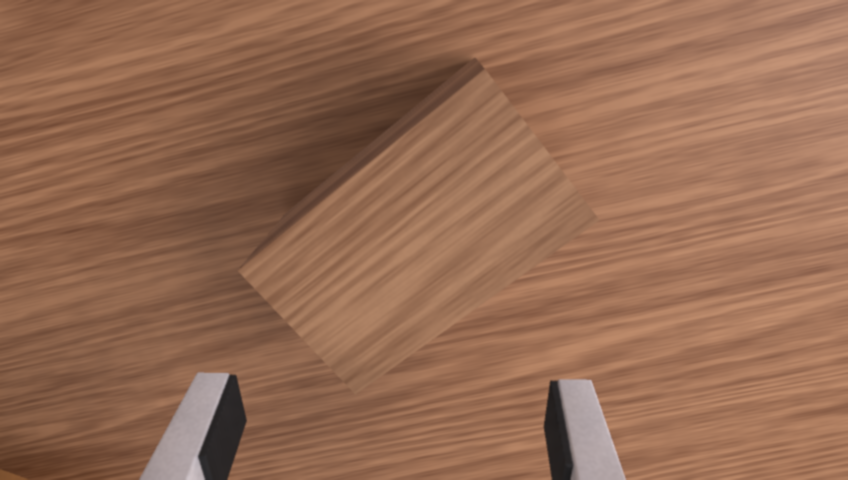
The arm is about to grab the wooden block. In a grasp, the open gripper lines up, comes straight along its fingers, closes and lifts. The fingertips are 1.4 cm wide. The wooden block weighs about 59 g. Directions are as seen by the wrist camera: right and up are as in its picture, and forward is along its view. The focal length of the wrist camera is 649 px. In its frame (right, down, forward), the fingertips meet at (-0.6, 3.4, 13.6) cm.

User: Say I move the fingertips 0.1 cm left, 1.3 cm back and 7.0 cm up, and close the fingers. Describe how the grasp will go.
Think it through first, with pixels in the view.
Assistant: Open fingertips: (215, 46) and (551, 47)
Their height above the table: 3.6 cm
Way in: clear.
The fingers overlap it by 0.8 cm from their tips.
They only catch its edge, so the first finger pushes it aside.
Answer: A finger catches its edge, and pushes it aside.
